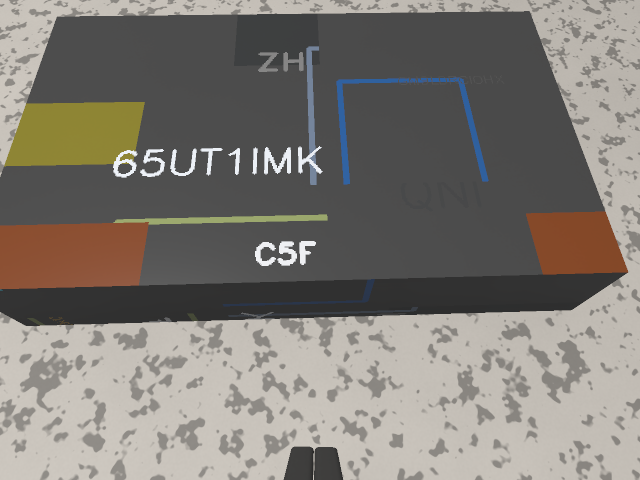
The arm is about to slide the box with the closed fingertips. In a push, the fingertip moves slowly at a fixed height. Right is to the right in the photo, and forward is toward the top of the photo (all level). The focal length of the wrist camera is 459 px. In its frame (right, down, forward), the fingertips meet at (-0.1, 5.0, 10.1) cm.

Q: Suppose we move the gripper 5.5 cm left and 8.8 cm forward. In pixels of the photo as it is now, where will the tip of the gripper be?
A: (137, 148)

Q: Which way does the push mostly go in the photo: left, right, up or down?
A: up

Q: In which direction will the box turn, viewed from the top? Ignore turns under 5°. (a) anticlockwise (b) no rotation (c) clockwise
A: c

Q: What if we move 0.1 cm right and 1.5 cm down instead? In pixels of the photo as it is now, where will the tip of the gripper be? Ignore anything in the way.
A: (318, 466)
